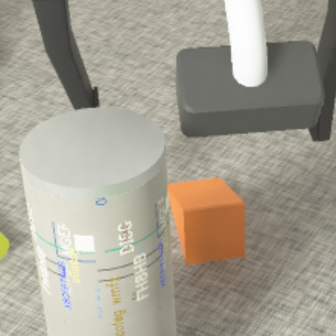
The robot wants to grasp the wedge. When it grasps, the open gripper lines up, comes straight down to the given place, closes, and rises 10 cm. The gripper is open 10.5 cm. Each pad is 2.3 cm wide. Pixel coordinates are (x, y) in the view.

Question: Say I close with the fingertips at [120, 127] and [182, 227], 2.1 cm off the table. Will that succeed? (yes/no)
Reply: no
